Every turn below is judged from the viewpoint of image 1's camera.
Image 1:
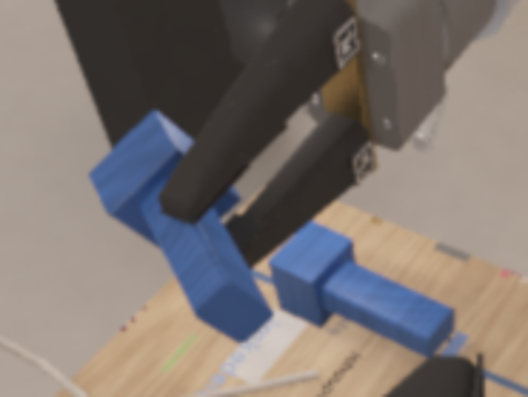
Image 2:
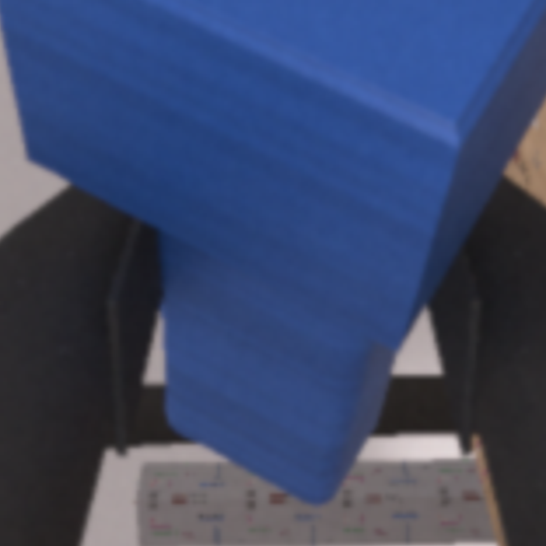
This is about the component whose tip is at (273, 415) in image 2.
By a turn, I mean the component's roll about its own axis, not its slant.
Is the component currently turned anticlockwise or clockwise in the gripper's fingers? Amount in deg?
29 degrees anticlockwise

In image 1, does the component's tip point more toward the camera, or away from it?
toward

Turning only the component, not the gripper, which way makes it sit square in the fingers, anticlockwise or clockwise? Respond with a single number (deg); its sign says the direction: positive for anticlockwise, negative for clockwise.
-29

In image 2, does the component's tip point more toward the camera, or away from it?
away
